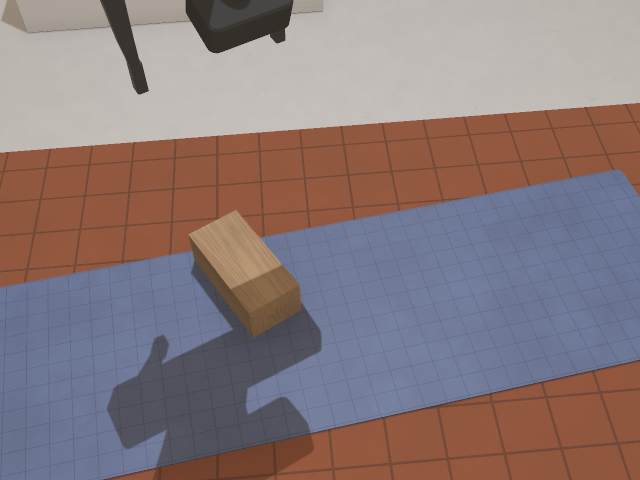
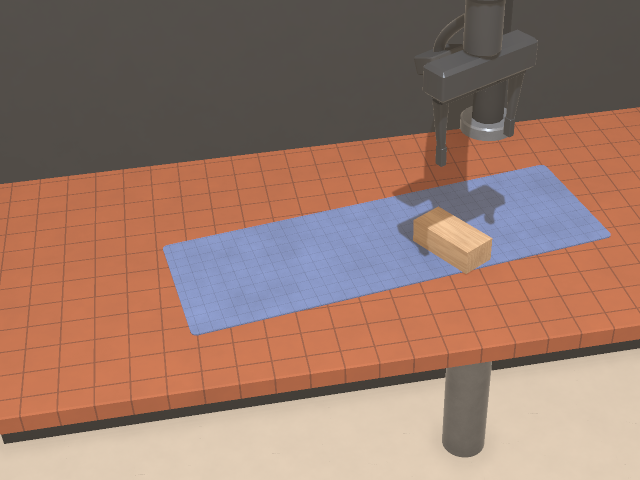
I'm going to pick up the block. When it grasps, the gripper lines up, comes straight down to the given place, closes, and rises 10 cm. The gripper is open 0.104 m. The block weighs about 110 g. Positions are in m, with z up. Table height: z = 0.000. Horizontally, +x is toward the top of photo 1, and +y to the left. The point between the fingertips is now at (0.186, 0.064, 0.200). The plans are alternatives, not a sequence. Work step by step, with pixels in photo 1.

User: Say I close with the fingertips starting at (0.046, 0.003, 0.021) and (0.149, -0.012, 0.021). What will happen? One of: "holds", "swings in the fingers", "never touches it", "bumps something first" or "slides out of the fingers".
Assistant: Open fingertips: (301, 350) and (320, 250)
Their height above the table: 0.021 m
Way in: clear.
Between the pads: nothing. They close 0.006 m to the side of it.
Answer: never touches it

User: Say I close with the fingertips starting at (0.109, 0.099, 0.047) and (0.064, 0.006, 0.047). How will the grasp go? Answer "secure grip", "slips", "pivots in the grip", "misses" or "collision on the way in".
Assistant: Open fingertips: (186, 270) and (297, 313)
Their height above the table: 0.047 m
Way in: clear.
Between the pads: nothing. They close 0.011 m short of it.
Answer: misses

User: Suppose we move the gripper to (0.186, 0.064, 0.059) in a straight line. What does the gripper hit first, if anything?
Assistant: Path of the gripper's tip: (211, 63) to (232, 192)
Height above the table: 0.200 m to 0.059 m
Nothing is in the way.
Answer: Nothing

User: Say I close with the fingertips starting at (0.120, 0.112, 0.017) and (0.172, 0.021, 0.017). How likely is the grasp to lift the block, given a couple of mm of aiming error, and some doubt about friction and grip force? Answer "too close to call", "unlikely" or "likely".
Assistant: Open fingertips: (178, 281) and (283, 234)
Their height above the table: 0.017 m
Way in: clear.
The fingers overlap it by 0.019 m from their tips.
Width at the pads: 0.049 m
Once gripped, the pads press on it about 5° from head-on.
Weight: about 110 g
Center of mass: (244, 271), 0.021 m horizontally from the middle of where it's gripped
The pads can hold that.
Answer: likely

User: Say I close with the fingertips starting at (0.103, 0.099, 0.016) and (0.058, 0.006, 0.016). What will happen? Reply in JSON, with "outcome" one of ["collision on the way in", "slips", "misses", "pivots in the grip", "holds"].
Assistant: Open fingertips: (191, 298) and (298, 341)
Their height above the table: 0.016 m
Way in: clear.
The fingers overlap it by 0.021 m from their tips.
They meet a corner or a slope.
That's too steep for friction to hold.
Answer: {"outcome": "slips"}
